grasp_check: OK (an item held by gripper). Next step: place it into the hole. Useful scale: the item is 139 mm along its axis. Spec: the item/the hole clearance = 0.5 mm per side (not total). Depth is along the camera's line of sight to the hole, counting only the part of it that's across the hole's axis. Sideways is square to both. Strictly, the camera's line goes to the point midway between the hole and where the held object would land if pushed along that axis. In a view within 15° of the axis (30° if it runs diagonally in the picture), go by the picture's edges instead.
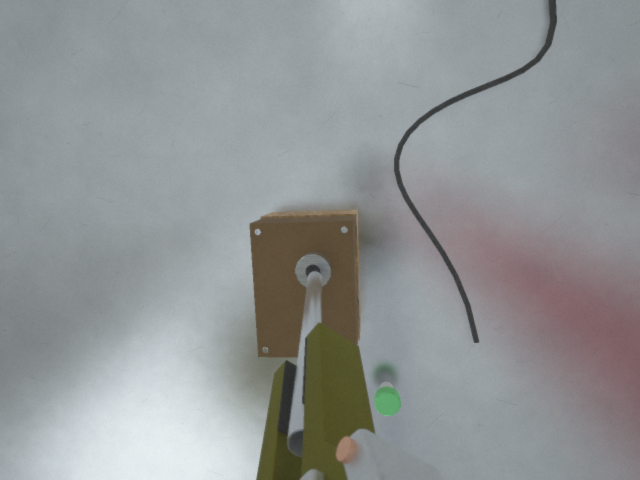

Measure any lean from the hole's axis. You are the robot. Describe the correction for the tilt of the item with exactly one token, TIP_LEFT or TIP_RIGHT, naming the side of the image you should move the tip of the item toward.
TIP_RIGHT
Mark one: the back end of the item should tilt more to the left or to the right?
left
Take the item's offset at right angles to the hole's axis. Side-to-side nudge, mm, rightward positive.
-3 mm
